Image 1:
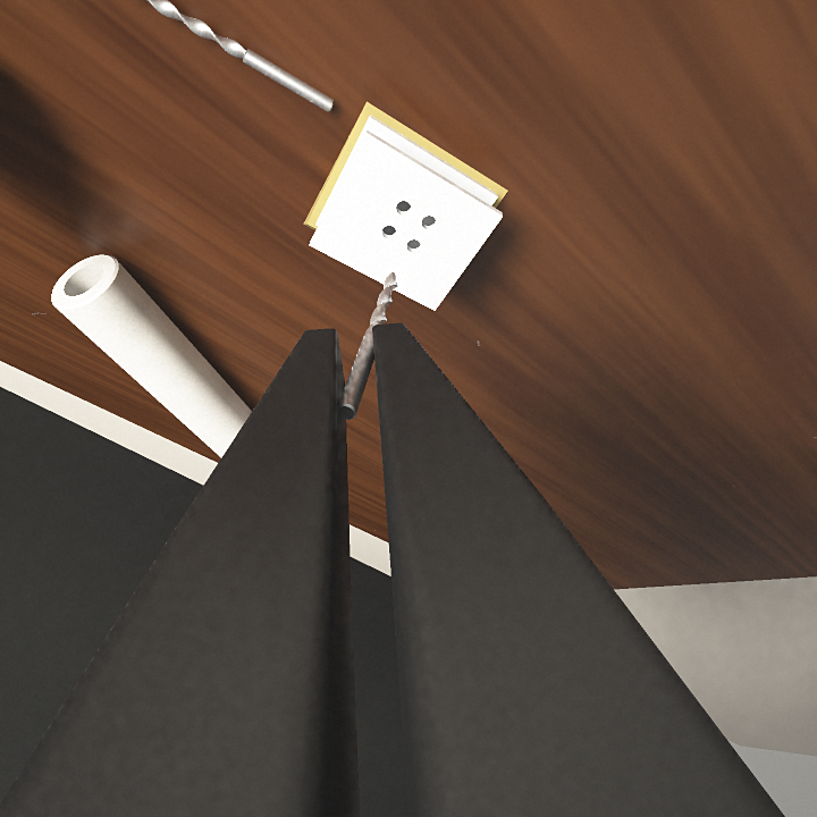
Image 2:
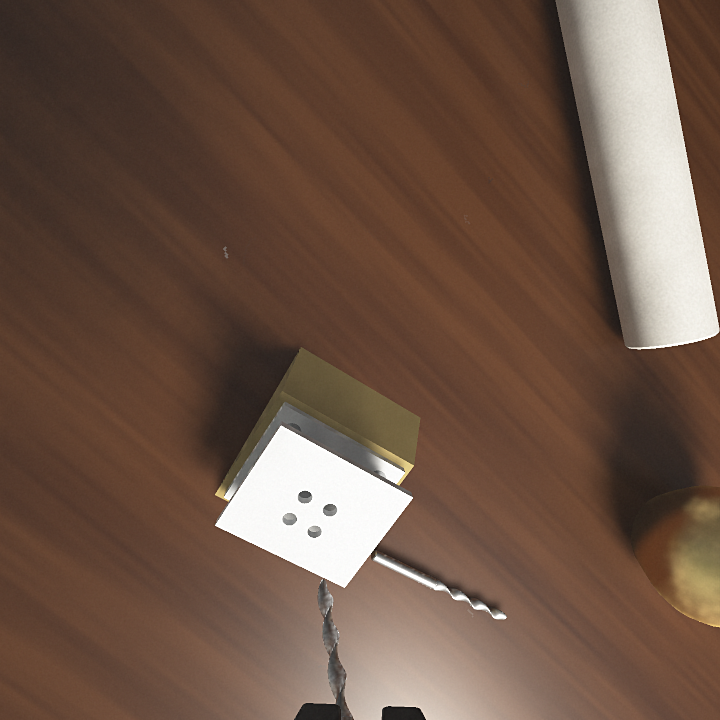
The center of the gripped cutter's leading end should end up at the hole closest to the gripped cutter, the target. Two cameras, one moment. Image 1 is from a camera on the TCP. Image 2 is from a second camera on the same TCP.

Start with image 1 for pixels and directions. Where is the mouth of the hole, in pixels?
(389, 232)

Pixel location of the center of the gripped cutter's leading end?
(393, 278)

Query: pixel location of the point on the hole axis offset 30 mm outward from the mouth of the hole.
(383, 293)

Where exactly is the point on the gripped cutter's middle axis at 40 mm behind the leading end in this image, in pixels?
(357, 379)

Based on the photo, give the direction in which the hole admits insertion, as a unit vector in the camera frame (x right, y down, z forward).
[0.02, -0.66, 0.75]

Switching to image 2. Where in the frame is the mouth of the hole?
(330, 510)

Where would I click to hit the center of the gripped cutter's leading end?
(323, 584)

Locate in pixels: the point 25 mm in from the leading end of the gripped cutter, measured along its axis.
(342, 708)

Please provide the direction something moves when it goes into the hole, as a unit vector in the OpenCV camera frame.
[-0.08, -0.30, 0.95]

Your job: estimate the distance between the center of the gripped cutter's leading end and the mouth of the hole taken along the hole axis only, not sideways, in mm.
25 mm

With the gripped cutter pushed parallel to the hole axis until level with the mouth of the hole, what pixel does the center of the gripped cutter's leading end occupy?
(322, 512)

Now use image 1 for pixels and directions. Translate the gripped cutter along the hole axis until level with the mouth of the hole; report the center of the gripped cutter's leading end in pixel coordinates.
(396, 229)

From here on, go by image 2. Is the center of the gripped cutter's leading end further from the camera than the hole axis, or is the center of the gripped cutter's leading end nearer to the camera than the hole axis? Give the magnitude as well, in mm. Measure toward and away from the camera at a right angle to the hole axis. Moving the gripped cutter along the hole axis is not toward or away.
Further, 1 mm

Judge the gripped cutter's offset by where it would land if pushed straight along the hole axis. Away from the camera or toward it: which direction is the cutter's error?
Away from the camera.

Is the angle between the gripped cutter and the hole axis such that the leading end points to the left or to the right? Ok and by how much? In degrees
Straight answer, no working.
Left, 6 deg

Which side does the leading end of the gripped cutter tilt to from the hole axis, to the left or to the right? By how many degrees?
Left, 6 deg

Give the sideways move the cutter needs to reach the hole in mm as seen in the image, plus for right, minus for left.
+2 mm

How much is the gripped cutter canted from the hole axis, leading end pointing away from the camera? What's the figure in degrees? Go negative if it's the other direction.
-5
